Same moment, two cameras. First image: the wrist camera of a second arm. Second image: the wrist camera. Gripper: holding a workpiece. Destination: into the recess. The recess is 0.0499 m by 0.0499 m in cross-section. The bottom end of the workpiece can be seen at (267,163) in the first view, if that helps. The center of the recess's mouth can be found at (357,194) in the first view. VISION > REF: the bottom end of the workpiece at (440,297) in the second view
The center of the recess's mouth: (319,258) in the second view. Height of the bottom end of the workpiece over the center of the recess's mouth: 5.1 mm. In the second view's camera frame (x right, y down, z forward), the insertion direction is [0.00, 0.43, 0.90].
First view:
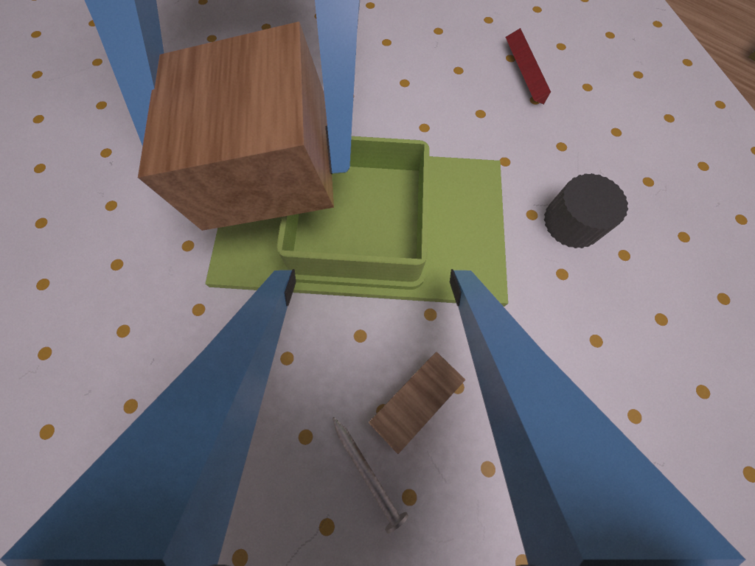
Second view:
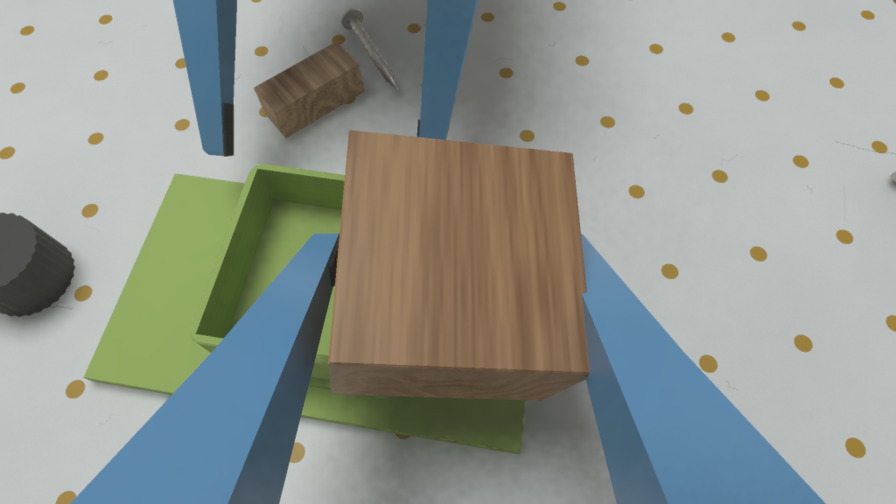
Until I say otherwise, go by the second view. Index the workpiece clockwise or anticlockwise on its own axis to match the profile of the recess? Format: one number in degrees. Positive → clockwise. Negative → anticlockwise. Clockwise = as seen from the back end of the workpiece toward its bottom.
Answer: 9.3
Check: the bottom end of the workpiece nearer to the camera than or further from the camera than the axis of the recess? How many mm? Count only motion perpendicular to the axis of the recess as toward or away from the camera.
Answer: 22 mm nearer
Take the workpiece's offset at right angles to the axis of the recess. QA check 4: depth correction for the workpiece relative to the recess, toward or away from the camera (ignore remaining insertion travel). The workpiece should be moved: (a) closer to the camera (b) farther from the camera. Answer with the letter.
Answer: b
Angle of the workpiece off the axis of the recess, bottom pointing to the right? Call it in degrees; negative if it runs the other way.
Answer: -8.6
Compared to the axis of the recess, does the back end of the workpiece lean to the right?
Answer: yes
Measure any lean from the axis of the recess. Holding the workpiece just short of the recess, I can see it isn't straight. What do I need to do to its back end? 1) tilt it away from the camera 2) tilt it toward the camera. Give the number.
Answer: 1
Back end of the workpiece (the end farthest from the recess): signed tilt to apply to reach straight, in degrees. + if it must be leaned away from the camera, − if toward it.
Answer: 5.1°
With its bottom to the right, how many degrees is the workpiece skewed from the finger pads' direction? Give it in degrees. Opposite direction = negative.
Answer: -9.8
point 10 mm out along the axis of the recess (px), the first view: (356,178)
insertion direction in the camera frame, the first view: [-0.01, 0.33, 0.94]
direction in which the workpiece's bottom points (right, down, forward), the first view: [0.16, 0.35, 0.92]
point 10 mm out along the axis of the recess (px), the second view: (310,241)
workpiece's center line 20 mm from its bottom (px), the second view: (454,267)
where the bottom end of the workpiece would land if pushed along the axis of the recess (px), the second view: (440,304)
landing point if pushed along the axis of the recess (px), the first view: (270,172)
